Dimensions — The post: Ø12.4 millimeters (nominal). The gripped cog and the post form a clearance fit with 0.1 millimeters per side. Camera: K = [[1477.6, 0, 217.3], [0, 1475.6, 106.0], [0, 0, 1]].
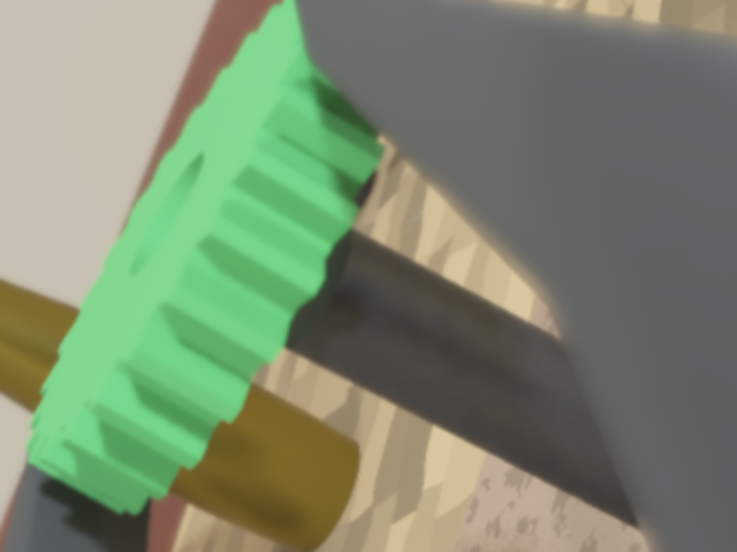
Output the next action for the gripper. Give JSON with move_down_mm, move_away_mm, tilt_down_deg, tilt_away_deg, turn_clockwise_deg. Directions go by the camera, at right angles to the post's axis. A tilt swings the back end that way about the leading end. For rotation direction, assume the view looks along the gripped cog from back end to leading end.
{"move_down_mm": -0.9, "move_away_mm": 0.0, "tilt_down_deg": 3, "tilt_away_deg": -2, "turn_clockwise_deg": 0}
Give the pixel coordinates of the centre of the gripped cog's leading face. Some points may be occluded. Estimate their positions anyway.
[253, 264]
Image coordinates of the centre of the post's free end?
[315, 286]
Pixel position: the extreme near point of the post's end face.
[333, 295]
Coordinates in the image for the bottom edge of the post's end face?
[284, 348]
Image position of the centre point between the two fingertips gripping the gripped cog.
[217, 218]
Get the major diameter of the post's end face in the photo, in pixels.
138
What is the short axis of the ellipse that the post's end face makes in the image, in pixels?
38
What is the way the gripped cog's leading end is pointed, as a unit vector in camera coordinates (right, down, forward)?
[0.85, 0.51, 0.13]
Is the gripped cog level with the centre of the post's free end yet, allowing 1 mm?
No
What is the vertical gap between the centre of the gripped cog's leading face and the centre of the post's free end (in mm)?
6.0
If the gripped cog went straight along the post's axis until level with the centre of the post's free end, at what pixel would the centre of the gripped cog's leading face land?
[311, 295]
